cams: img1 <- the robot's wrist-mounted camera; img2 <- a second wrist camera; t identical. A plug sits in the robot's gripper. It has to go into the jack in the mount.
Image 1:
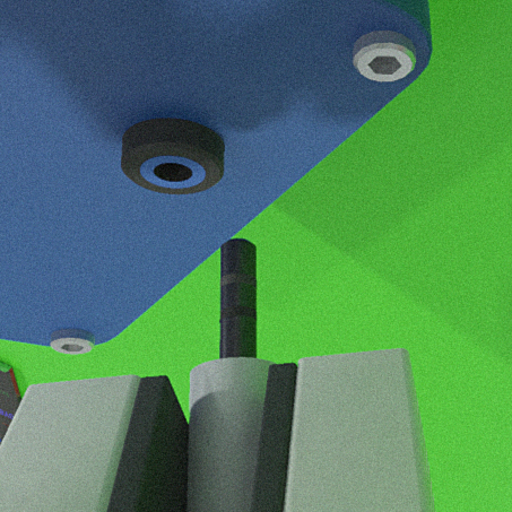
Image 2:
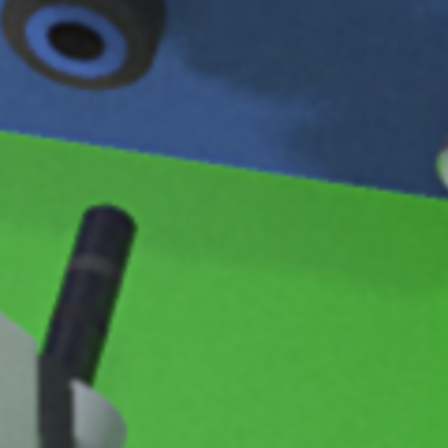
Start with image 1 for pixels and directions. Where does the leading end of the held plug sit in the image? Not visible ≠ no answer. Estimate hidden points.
(238, 243)
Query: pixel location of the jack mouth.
(173, 172)
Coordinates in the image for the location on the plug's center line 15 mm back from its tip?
(238, 383)
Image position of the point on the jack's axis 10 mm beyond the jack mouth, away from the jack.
(169, 258)
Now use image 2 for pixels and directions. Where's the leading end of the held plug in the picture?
(111, 216)
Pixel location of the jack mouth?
(75, 41)
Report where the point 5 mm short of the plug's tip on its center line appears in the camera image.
(91, 284)
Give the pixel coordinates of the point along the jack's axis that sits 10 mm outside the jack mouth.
(34, 165)
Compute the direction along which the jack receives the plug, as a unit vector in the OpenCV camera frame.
[0.26, -0.65, 0.71]
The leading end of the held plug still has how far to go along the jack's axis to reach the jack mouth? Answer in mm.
8.8 mm
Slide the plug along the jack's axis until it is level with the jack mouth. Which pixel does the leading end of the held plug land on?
(144, 106)
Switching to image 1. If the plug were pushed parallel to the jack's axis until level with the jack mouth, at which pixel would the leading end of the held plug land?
(239, 168)
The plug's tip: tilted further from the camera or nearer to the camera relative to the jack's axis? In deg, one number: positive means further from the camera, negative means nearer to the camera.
0
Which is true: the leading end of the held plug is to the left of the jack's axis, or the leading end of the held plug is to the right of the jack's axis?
Right
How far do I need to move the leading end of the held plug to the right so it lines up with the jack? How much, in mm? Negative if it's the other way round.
-6.6
